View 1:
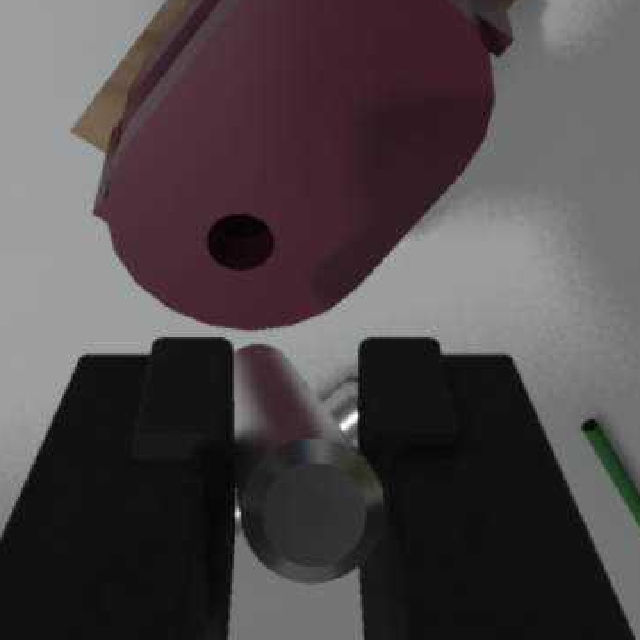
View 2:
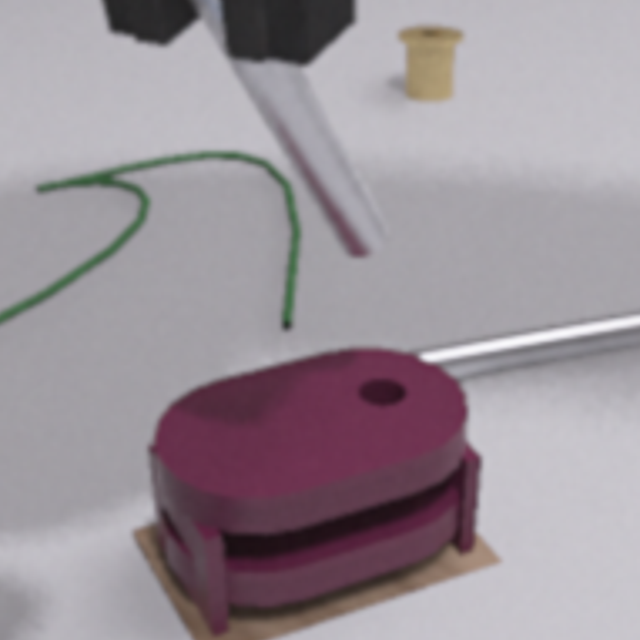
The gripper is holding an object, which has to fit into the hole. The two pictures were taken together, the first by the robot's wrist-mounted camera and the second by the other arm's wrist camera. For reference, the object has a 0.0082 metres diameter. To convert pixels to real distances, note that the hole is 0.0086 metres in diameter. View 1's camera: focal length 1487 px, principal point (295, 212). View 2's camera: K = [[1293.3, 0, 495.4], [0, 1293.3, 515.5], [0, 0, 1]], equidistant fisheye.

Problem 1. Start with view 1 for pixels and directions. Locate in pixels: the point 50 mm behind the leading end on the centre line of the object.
(285, 446)
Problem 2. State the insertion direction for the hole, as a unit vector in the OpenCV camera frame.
[0.01, -0.54, 0.84]
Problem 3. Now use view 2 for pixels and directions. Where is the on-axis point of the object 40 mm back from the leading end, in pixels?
(277, 85)
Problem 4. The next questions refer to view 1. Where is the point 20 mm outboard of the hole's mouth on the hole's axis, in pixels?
(233, 339)
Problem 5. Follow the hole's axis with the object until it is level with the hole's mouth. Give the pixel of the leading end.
(264, 230)
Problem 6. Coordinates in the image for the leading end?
(257, 381)
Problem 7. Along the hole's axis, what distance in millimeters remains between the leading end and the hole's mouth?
30 mm
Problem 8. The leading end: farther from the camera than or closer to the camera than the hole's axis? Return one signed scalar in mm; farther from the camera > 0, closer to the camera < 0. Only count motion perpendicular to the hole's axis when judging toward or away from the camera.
-2
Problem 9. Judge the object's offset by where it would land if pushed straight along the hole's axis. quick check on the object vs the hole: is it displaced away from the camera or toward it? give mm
toward the camera, 2 mm
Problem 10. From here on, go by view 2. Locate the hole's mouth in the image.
(382, 392)
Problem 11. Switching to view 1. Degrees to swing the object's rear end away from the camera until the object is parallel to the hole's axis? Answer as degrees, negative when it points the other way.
33.5
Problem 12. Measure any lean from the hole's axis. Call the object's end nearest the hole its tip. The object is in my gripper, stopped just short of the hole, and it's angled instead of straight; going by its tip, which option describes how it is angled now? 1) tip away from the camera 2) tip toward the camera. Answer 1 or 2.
1
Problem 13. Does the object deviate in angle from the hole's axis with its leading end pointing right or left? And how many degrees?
left, 2.2°
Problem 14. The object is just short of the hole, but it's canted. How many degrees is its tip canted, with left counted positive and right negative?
+2.2°
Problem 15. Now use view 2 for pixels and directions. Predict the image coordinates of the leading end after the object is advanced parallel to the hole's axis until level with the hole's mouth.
(361, 392)
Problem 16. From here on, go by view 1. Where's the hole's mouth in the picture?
(240, 242)
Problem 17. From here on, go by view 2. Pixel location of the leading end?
(365, 240)
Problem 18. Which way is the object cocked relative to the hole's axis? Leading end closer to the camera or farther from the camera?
farther
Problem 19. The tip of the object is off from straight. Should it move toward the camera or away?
toward
